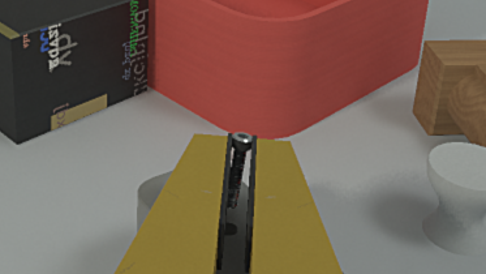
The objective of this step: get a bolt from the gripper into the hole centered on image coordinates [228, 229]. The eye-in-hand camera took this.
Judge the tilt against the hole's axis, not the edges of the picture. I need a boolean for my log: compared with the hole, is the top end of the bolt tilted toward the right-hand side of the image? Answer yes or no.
yes

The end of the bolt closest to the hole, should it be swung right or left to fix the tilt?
It should be swung right.

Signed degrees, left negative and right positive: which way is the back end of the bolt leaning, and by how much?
+6°

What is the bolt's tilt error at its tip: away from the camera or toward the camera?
The tip is off by 10° toward the camera.

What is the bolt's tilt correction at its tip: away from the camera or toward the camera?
The tip needs 10° away from the camera.

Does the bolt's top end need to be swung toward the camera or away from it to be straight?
The top end needs to be swung toward the camera.

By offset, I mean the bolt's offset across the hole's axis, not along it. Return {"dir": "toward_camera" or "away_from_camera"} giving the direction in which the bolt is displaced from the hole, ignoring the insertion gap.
{"dir": "away_from_camera"}
